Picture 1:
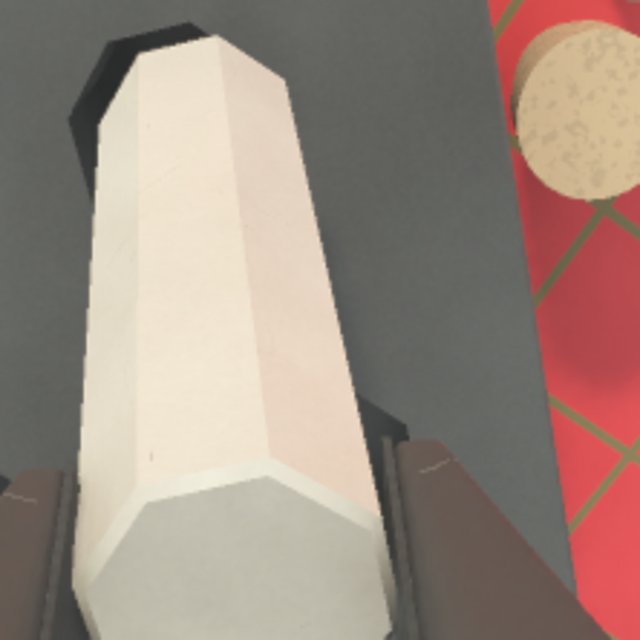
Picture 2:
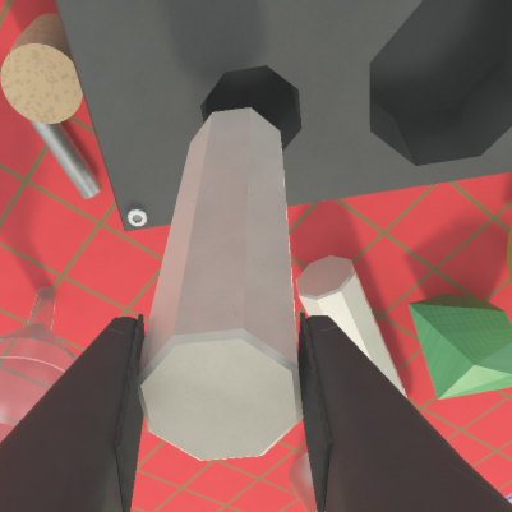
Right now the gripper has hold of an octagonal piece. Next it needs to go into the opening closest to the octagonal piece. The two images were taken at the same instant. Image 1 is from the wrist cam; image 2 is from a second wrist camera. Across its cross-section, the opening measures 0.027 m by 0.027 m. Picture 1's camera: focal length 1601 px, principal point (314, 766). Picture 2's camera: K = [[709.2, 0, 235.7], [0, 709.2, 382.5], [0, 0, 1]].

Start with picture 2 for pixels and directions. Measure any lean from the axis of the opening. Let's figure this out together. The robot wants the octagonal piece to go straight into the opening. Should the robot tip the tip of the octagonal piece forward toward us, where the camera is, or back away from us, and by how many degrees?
Forward toward us, 9 degrees.
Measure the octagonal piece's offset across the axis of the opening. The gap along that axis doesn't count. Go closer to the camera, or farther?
Closer.
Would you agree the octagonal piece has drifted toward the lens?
No
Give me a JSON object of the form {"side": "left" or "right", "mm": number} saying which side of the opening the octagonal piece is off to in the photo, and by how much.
{"side": "left", "mm": 5}
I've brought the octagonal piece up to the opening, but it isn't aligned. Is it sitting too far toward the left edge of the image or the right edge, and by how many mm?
The left edge, 5 mm
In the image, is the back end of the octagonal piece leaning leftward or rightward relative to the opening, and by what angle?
Leftward, 3°
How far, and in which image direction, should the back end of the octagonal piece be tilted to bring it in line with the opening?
3° to the right
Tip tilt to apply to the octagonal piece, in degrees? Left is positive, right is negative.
+3°
